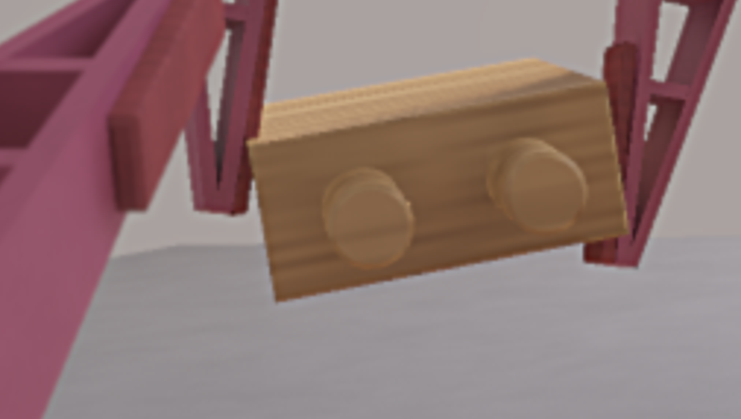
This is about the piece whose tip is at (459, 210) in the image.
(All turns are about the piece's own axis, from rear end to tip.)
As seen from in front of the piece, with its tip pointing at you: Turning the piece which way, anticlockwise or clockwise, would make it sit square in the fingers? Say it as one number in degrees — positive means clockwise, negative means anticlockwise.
20
